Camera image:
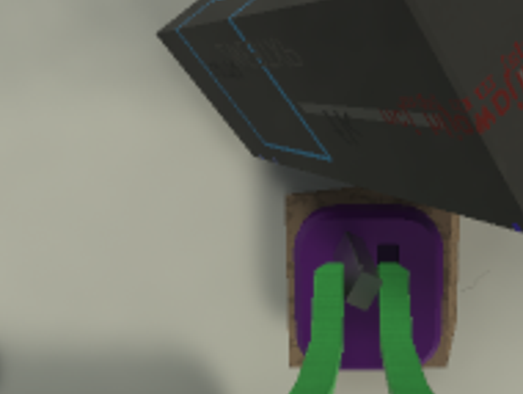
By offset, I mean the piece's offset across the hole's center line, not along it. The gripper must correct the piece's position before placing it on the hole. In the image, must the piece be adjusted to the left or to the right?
To the right

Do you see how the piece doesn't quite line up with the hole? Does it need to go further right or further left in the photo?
It needs to go further right.

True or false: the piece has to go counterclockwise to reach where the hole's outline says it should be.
True.

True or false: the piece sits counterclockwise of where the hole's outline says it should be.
False.

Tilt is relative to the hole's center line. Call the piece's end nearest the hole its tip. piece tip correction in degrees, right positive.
9

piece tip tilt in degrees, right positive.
-9

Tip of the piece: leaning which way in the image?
Left

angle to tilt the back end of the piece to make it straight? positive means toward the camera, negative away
+6°

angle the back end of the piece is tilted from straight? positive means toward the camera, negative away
-6°

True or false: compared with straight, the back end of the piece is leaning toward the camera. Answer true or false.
false

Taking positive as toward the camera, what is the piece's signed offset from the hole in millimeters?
+3.3 mm

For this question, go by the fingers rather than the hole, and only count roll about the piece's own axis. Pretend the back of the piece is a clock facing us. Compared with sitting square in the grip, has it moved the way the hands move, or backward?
It has moved the way the hands move, 29°.

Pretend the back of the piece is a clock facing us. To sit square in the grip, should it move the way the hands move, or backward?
It should move backward, 29°.
